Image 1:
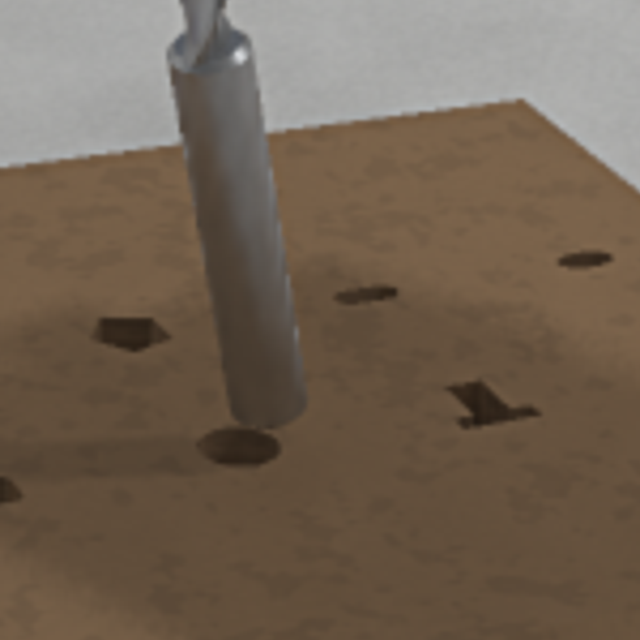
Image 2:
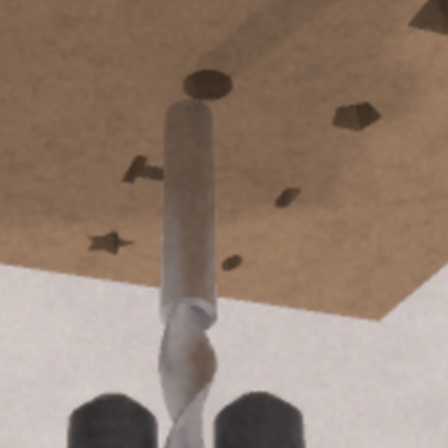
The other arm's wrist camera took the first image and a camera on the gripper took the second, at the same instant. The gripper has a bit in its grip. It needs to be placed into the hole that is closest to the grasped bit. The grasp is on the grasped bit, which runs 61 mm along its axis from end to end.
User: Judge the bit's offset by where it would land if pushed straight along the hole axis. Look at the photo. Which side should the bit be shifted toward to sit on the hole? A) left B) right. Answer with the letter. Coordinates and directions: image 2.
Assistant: B
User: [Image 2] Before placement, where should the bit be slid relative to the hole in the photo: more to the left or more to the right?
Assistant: It should be slid more to the right.
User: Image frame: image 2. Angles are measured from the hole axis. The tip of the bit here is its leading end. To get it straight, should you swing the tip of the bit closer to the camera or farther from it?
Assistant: closer
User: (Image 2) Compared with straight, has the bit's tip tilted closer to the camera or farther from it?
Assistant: Farther from the camera.
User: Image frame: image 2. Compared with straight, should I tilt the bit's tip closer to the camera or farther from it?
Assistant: Closer to the camera.
